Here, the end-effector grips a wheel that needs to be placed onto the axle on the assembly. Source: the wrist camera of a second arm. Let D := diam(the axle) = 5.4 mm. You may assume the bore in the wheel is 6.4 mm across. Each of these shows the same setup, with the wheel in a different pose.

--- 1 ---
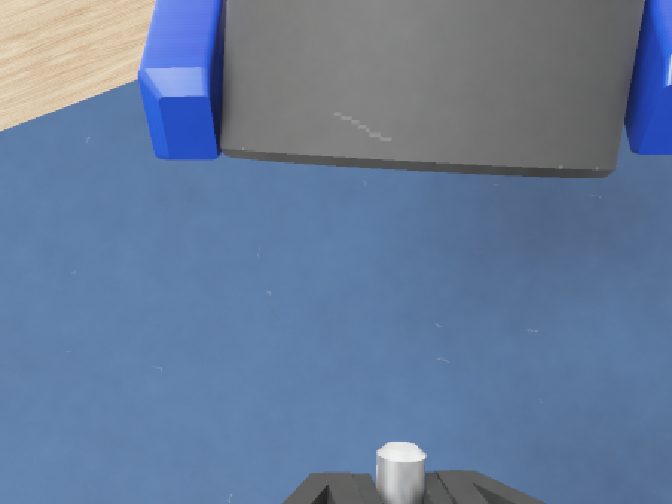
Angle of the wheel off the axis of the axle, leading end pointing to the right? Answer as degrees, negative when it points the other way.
-3.8
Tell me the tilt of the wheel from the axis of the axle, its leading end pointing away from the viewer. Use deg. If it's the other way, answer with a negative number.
0.4

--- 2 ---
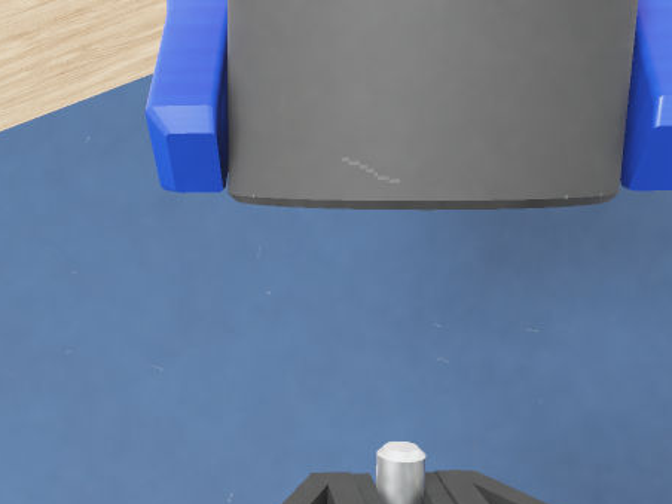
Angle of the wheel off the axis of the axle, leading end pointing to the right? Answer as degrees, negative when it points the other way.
0.0
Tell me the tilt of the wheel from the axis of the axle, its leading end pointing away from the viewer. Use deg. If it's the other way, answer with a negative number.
0.0

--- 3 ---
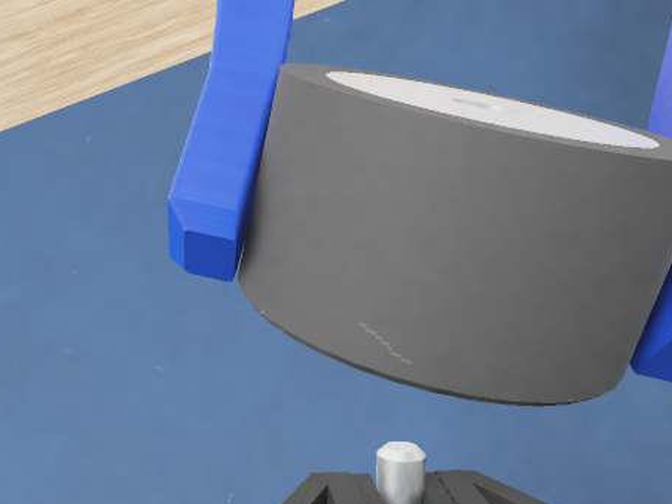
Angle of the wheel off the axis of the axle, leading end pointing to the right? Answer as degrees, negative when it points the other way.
-13.0
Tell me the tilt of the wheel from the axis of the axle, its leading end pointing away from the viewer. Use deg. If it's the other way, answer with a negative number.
8.1

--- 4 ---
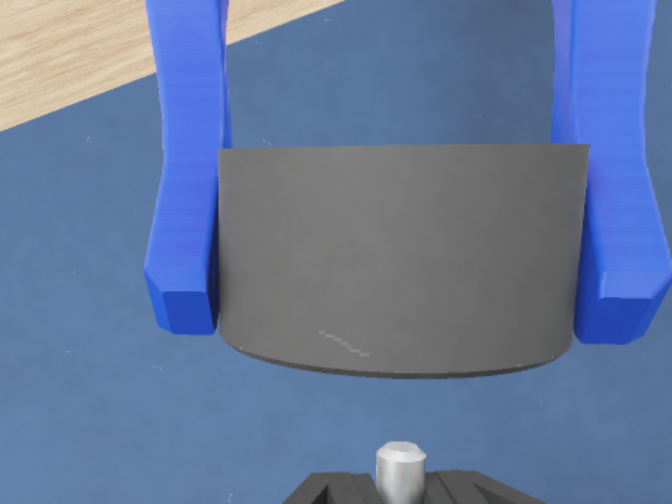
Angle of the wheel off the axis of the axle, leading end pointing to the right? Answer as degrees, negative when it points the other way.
0.0
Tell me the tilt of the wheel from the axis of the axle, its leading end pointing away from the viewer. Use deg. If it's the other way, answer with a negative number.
0.0

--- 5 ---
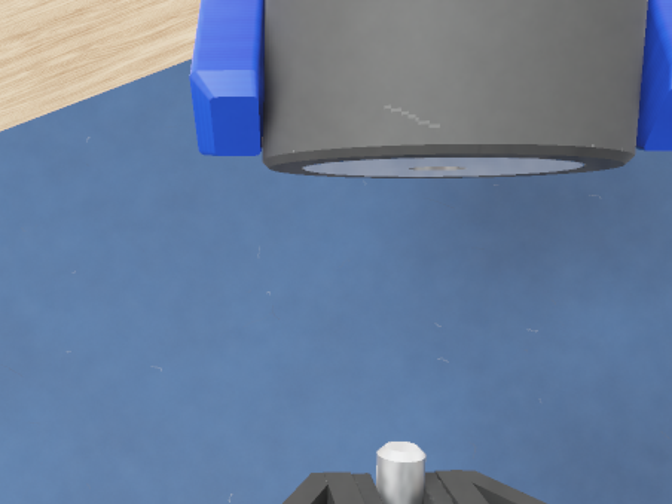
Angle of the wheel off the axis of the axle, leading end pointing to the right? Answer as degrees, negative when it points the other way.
0.2
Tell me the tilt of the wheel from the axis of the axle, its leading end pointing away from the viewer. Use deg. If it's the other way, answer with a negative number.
-4.8

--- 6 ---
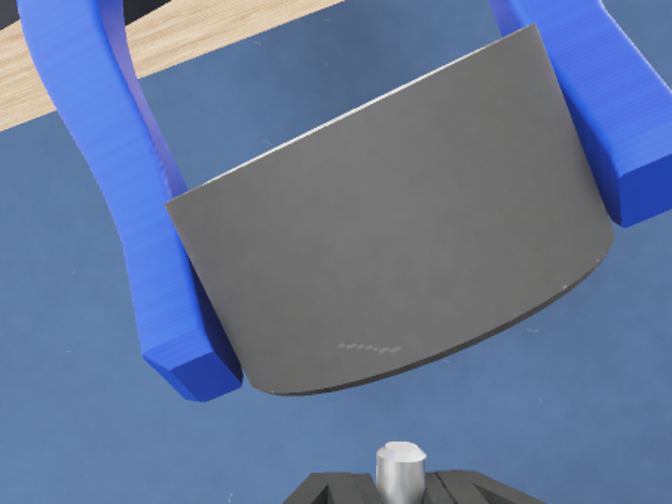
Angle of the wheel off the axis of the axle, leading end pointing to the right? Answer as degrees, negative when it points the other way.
24.5

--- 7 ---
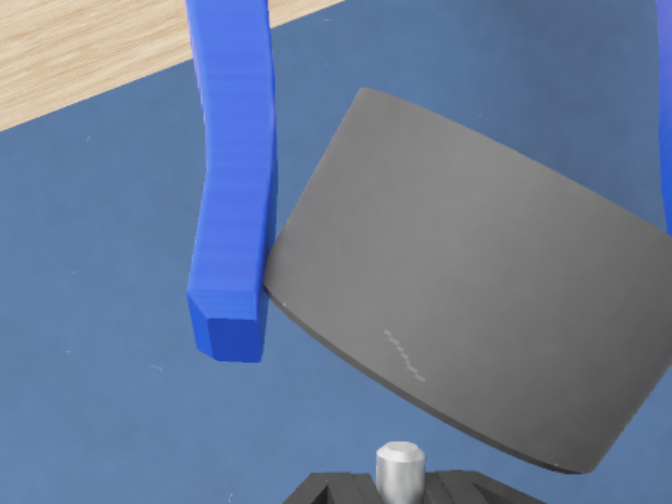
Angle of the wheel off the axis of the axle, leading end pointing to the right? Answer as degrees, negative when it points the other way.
-28.4
